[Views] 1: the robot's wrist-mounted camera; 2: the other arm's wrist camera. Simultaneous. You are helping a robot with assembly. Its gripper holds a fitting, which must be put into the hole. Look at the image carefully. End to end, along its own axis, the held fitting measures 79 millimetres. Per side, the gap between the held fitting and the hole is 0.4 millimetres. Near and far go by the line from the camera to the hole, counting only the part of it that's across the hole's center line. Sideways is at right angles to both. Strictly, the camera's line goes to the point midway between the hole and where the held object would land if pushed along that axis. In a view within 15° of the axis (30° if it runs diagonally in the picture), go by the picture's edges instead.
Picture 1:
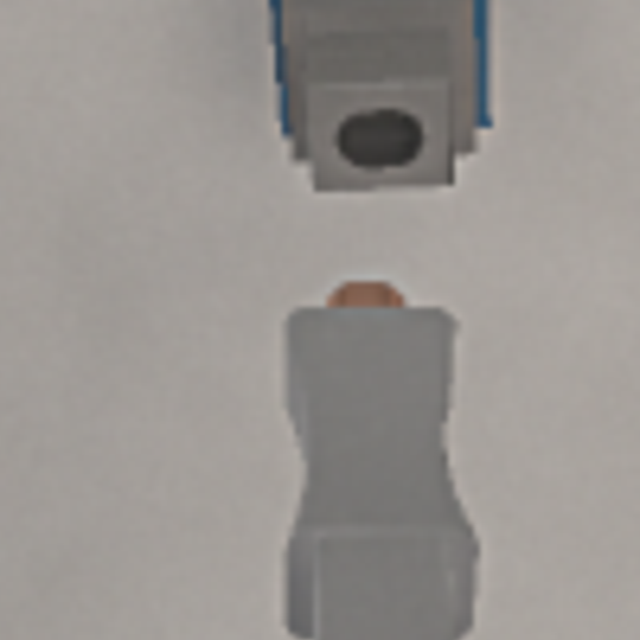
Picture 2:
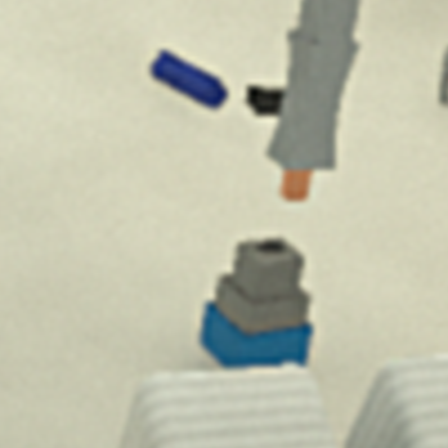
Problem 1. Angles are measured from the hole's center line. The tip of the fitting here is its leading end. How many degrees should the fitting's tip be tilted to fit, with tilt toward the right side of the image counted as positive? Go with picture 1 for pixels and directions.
2°
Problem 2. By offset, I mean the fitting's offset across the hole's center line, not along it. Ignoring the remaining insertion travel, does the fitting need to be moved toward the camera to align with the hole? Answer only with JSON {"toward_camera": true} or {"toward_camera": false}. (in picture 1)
{"toward_camera": true}
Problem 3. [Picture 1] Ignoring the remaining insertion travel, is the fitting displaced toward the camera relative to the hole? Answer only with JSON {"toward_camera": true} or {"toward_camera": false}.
{"toward_camera": false}
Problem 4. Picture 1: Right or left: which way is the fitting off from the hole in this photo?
It's off to the left.
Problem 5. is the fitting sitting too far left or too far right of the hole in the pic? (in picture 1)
too far left
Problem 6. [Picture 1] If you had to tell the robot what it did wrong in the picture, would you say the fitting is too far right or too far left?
I'd say it's too far left.
